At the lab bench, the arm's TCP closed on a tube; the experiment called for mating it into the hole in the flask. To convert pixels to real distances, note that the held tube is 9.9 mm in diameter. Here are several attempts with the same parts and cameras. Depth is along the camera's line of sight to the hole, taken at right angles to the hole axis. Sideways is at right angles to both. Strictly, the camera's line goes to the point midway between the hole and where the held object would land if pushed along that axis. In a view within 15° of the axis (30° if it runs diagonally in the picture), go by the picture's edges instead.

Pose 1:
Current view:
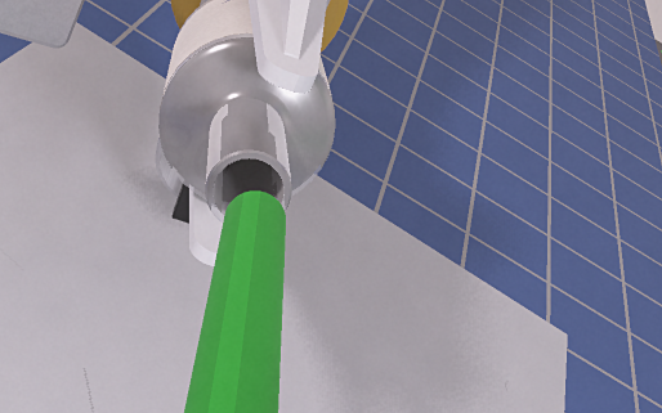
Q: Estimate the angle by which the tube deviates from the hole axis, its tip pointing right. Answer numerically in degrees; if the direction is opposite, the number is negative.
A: +3
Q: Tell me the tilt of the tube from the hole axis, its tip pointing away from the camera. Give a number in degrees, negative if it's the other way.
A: +4
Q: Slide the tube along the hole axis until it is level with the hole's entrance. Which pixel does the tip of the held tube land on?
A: [252, 165]

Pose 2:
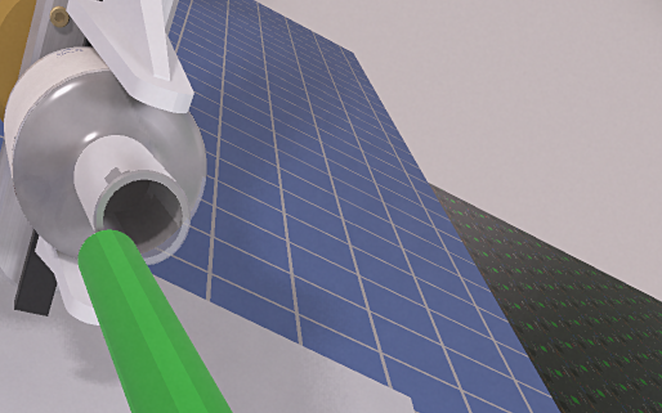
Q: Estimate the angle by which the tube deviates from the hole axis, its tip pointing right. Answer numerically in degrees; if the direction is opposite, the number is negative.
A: 0
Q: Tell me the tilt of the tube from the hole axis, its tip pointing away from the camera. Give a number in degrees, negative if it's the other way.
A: 0
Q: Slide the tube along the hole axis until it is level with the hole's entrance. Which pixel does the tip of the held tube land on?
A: [106, 256]

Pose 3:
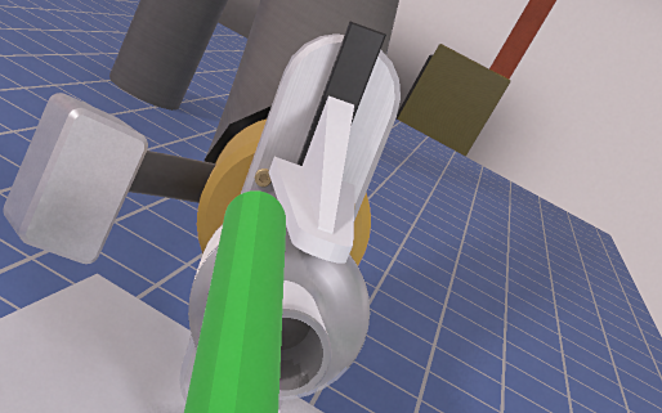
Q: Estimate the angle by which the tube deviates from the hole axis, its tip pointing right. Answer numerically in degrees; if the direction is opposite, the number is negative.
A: +3
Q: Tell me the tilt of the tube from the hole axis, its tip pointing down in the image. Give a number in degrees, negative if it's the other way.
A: -15
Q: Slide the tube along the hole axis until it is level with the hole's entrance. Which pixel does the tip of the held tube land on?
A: [254, 215]

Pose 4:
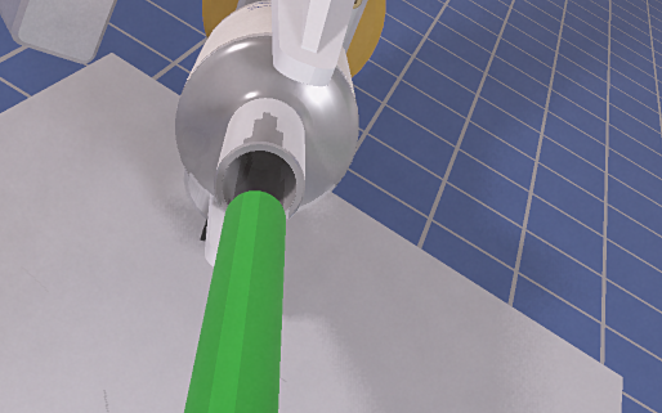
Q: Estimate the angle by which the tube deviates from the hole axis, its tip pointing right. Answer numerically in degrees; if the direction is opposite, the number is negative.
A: 0
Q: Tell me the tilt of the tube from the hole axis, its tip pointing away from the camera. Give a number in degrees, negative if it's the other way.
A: 0
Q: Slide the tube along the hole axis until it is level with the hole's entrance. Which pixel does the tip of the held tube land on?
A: [259, 187]

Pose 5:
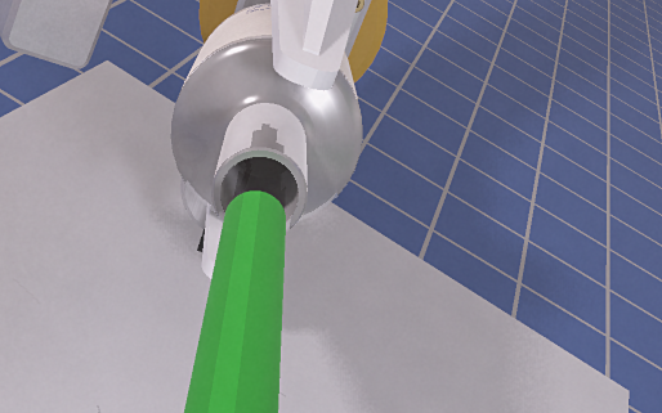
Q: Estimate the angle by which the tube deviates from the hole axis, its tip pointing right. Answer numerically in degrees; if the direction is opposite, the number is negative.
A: 0
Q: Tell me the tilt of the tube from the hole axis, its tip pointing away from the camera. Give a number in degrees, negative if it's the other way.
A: -1
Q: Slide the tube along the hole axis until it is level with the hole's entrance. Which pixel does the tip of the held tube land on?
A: [257, 204]

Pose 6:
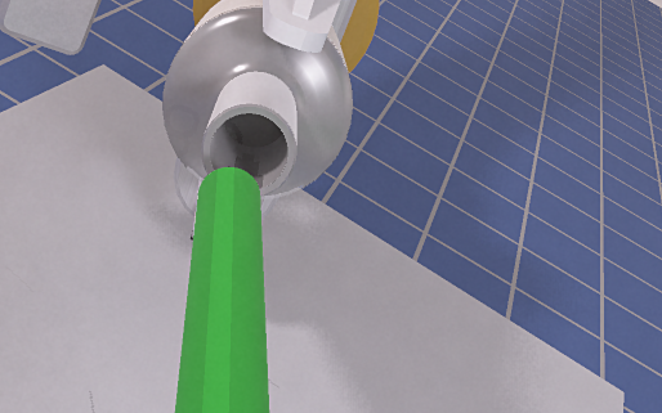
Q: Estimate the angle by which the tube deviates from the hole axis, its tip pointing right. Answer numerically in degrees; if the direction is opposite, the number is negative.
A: -4
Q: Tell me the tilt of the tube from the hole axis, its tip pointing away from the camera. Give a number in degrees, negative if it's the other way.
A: -5
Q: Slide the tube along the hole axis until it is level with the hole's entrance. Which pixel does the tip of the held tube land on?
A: [233, 176]

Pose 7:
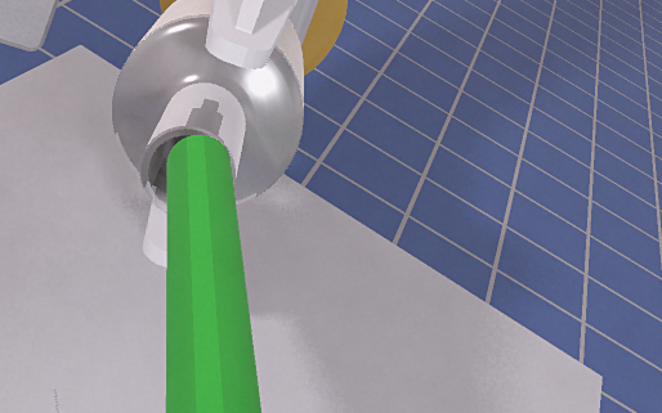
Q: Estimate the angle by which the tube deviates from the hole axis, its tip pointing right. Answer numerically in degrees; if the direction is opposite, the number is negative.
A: -9
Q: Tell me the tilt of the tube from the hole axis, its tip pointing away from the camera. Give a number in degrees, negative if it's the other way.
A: -5
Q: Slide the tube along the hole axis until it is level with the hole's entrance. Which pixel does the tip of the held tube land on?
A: [204, 148]

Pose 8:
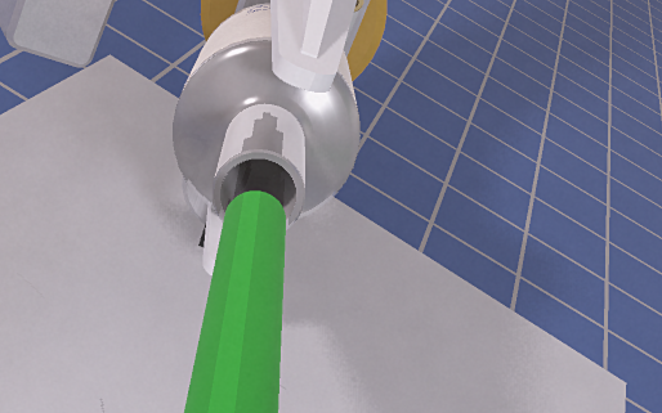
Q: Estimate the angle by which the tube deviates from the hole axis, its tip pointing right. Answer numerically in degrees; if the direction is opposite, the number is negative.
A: 0
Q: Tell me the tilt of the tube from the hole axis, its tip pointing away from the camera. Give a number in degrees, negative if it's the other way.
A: 0
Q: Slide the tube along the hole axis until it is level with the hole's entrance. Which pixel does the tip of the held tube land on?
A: [258, 195]
